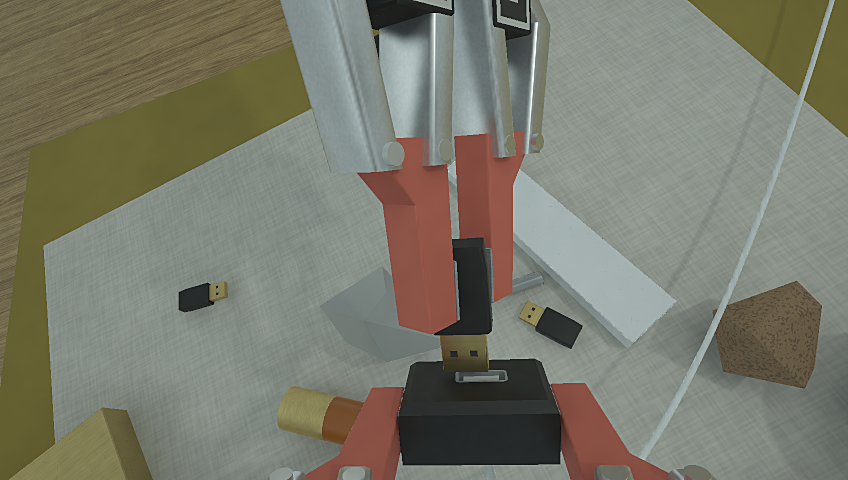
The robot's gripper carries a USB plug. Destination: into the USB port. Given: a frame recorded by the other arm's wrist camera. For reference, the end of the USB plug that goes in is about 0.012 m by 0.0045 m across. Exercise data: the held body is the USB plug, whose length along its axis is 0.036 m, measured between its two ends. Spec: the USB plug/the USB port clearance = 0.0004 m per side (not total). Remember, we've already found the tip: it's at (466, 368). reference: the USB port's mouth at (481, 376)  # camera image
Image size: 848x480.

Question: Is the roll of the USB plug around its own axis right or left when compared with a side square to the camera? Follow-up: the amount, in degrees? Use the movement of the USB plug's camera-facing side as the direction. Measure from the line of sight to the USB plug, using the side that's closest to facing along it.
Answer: 8° left
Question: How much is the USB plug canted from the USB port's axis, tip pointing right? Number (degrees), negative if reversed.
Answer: 2
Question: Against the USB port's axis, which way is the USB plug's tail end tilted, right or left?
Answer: Left
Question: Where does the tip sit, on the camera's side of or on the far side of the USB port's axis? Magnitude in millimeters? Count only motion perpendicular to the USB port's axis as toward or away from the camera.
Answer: 0 mm
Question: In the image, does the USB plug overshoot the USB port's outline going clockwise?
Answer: Yes.
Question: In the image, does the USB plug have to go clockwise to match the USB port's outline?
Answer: No.
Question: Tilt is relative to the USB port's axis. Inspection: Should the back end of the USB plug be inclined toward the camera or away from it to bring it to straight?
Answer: The back end should be inclined 5° away from the camera.
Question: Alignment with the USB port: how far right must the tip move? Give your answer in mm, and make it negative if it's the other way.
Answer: 4
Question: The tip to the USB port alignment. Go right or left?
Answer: Right
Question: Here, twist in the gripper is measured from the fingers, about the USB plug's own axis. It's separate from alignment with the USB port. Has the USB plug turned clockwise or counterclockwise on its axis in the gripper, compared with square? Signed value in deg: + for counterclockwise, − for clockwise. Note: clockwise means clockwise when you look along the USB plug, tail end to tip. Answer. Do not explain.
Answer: 31
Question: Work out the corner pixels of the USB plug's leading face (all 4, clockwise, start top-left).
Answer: (445, 363), (489, 363), (488, 372), (443, 372)
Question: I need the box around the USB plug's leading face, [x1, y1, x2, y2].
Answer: [443, 363, 489, 372]
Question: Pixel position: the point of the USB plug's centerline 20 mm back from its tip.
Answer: (459, 300)
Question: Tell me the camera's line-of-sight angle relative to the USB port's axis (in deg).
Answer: 62
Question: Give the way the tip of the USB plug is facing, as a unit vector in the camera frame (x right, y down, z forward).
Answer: [0.11, 0.95, 0.28]
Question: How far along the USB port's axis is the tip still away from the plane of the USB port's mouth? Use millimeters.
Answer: 2 mm
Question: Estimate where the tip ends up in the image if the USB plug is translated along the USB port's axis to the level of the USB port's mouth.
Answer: (467, 376)
